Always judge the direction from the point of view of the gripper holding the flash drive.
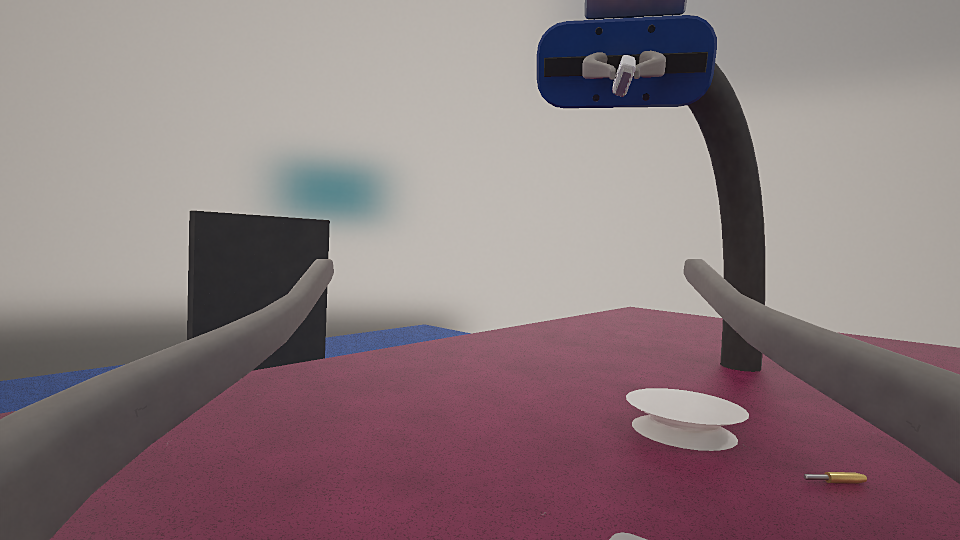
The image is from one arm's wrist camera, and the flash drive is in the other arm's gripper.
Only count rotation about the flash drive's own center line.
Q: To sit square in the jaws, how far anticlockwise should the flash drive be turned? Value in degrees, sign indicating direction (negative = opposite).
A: -18
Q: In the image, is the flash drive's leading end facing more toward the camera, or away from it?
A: toward
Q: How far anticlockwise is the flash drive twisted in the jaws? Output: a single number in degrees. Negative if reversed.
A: 18
